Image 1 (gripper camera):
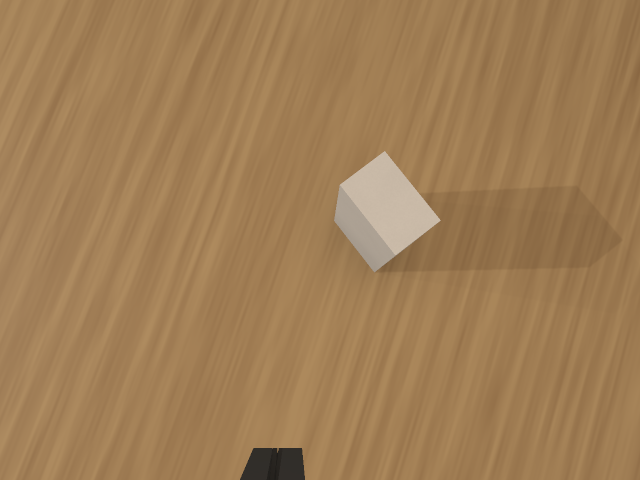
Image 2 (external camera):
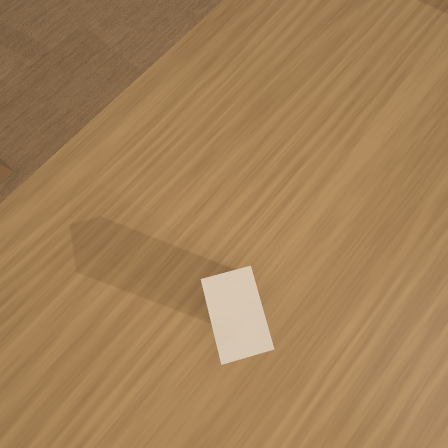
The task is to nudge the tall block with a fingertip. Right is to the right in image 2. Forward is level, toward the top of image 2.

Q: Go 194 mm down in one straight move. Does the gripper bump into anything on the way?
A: No
